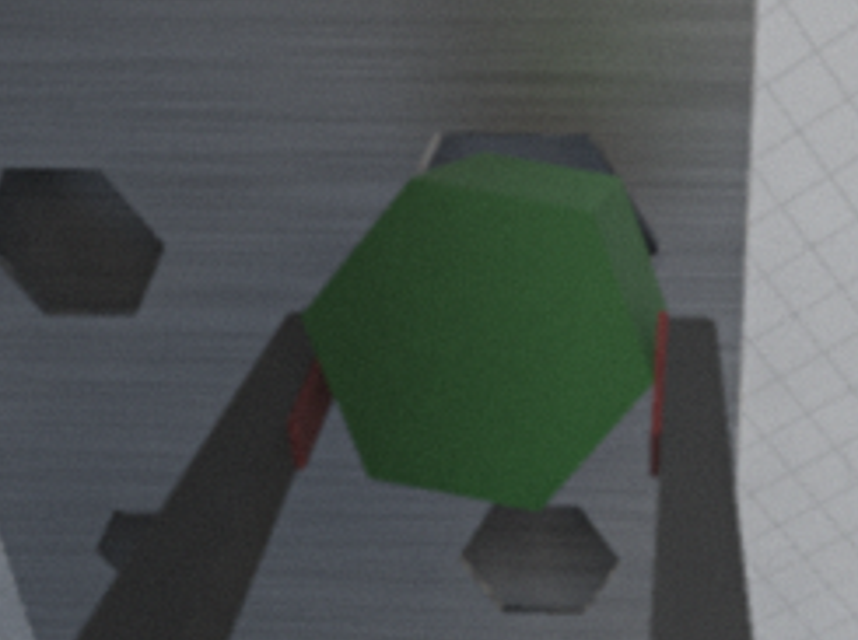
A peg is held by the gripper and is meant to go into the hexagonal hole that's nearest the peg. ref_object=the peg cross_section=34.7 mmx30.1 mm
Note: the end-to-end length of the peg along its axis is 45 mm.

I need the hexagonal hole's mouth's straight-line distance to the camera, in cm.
19.8 cm
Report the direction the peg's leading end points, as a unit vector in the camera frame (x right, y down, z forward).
[0.05, -0.24, 0.97]
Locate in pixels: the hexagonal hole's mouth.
(520, 251)
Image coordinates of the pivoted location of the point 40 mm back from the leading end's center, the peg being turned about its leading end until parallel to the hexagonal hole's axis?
(492, 470)
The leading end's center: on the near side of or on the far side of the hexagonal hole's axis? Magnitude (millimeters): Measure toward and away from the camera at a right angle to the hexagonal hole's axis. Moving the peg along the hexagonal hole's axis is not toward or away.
Near side, 5.4 mm
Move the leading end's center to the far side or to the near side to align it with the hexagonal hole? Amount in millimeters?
Far side, 5.4 mm
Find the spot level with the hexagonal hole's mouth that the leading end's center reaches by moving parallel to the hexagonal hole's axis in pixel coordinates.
(546, 222)
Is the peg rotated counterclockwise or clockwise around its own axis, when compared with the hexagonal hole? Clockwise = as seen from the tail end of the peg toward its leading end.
Clockwise
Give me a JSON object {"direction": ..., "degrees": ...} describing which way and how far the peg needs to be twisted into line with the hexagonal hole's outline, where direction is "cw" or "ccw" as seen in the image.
{"direction": "ccw", "degrees": 10}
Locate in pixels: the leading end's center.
(533, 282)
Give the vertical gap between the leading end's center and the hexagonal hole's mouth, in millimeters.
17.0 mm
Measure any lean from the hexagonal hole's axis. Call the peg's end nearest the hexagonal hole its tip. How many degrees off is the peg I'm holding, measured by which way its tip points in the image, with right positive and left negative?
5°
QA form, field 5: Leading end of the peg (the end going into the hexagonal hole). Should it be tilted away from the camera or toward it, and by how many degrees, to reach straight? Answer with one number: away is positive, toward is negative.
-20°
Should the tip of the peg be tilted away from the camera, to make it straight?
No
